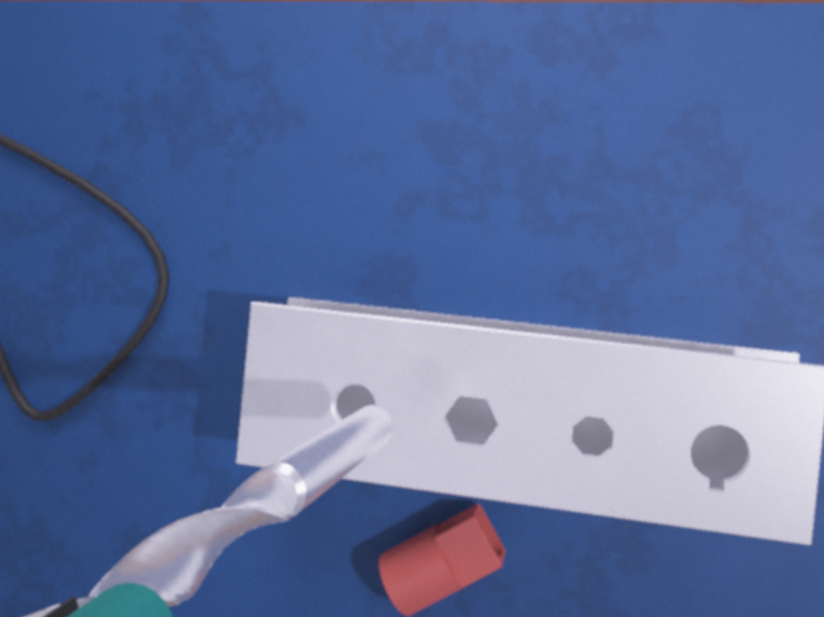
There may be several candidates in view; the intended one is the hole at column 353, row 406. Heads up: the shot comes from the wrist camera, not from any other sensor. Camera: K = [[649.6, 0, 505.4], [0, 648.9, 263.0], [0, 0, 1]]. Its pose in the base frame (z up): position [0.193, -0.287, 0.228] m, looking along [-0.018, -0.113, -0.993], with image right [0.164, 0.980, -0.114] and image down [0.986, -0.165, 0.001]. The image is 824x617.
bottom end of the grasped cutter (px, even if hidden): (374, 425)
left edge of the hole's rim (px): (333, 406)
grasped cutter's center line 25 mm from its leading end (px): (332, 454)
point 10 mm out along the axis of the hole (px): (342, 413)
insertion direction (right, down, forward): [0.11, 0.00, 0.99]
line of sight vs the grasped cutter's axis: 28 degrees
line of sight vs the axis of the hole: 23 degrees
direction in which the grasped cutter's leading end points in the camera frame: [0.21, -0.04, 0.98]
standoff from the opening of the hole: 24.5 mm
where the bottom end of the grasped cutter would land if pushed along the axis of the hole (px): (399, 405)
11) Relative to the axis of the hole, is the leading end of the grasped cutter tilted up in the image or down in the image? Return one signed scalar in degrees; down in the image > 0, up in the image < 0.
-2
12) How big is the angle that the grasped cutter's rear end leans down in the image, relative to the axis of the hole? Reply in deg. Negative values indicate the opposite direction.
2
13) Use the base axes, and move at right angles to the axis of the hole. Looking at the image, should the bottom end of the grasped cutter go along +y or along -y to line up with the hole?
-y
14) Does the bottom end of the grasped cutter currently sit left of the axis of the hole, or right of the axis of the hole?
right
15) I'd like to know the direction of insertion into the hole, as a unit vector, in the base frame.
[0.00, 0.00, -1.00]
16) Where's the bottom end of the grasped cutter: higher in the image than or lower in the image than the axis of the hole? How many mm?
0.6 mm higher
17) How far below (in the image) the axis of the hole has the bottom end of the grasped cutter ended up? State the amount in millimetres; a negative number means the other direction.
-0.6
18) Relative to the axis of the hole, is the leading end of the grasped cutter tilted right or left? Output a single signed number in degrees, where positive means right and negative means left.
5
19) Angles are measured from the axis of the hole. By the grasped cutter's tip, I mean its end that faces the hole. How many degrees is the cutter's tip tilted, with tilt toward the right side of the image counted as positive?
5°
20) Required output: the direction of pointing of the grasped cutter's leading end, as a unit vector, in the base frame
[-0.02, 0.10, -0.99]
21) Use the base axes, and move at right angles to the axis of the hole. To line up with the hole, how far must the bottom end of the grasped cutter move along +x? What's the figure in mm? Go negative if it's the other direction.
-1.9
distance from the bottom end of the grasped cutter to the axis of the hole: 14.9 mm
